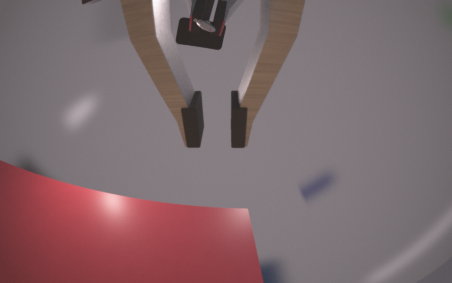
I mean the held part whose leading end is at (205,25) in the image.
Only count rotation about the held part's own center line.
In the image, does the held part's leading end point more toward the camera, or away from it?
toward

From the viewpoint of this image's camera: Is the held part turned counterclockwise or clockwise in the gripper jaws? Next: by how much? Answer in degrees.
20° clockwise

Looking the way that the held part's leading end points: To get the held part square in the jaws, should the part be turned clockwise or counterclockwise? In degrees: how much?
20° clockwise
